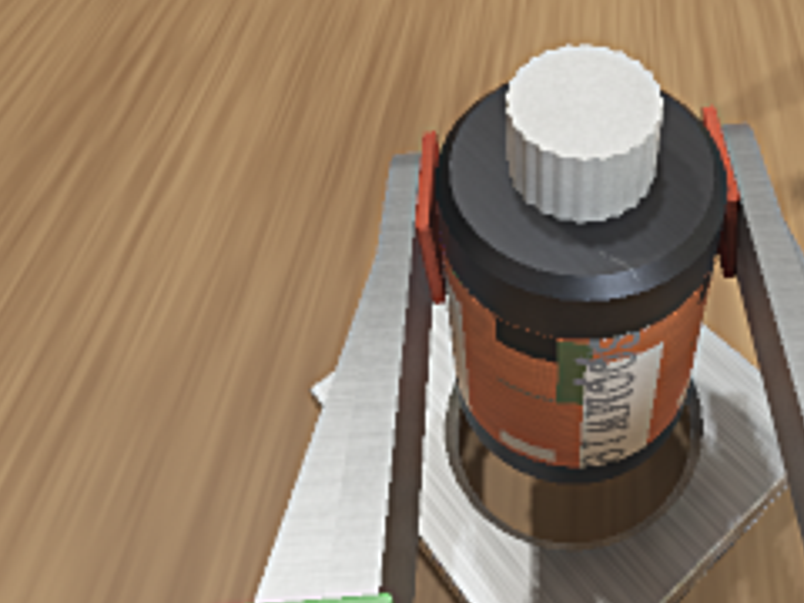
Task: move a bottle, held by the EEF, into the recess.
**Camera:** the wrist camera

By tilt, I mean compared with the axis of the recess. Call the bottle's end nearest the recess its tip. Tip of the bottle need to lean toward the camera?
Yes

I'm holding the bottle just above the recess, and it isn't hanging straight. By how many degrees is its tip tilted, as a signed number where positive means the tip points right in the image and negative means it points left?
-4°

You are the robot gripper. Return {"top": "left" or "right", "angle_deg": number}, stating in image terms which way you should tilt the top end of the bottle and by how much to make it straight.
{"top": "left", "angle_deg": 4}

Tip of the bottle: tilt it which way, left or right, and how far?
4° to the right
